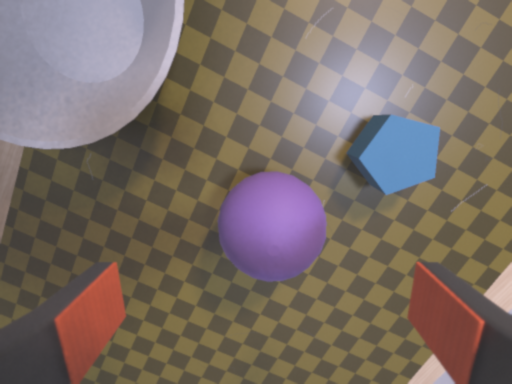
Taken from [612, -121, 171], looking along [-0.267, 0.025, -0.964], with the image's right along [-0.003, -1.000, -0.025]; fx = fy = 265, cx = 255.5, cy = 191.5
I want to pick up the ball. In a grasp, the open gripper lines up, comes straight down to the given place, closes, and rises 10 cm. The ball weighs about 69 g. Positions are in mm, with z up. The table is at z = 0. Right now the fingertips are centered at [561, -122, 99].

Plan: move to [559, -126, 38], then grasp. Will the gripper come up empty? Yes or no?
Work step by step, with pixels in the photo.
Open fingertips: [189, 222] and [357, 222]
Their height above the table: 38 mm
Way in: clear.
The fingers overlap it by 23 mm from their tips.
Width at the pads: 57 mm
Once gripped, the pads press on it about 10° from head-on.
Weight: about 69 g
Center of mass: [271, 224], 5 mm horizontally from the middle of where it's gripped
The pads can hold that.
Answer: No

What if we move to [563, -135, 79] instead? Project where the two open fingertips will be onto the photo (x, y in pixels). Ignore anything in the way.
[181, 251] and [417, 251]

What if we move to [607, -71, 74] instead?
[1, 137] and [247, 133]

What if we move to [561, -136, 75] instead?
[186, 253] and [414, 252]

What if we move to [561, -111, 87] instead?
[108, 268] and [361, 269]
